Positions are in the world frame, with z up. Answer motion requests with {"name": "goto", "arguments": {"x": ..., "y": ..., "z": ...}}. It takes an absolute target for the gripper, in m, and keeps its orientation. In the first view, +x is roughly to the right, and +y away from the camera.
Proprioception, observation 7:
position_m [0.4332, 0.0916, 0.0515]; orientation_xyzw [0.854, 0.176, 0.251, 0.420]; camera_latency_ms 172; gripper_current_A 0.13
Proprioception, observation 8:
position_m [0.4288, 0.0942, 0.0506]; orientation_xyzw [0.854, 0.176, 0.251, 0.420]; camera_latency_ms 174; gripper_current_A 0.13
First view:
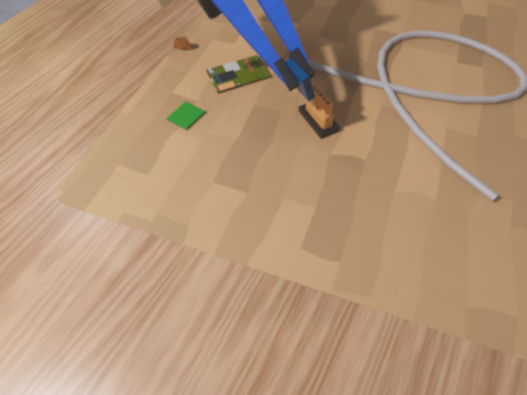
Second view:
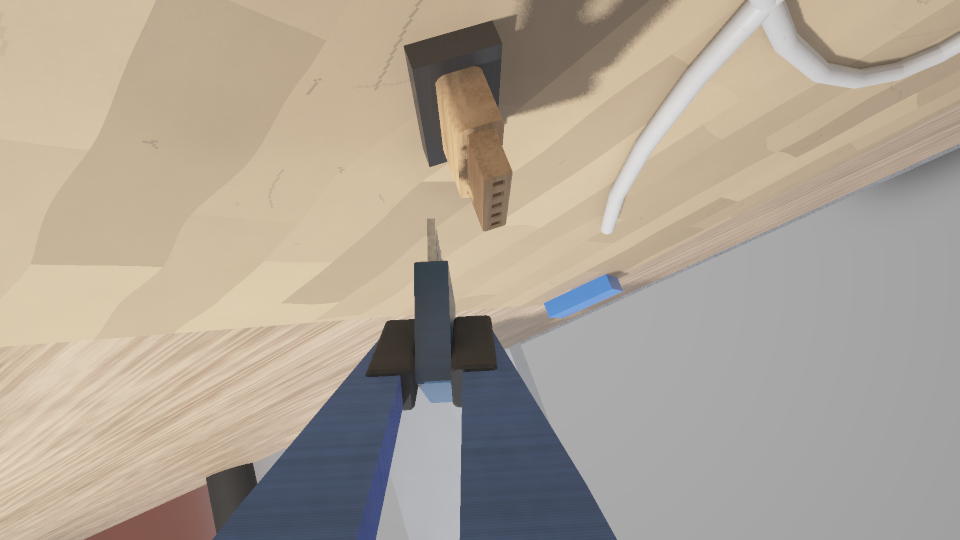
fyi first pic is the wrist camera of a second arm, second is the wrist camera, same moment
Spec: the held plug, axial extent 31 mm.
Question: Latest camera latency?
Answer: 174 ms

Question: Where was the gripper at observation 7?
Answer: [0.4332, 0.0916, 0.0515]

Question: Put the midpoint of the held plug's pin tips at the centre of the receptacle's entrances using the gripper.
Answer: {"name": "goto", "arguments": {"x": 0.4407, "y": 0.1026, "z": 0.0476}}

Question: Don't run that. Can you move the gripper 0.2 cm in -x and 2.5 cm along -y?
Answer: {"name": "goto", "arguments": {"x": 0.4268, "y": 0.0692, "z": 0.0506}}
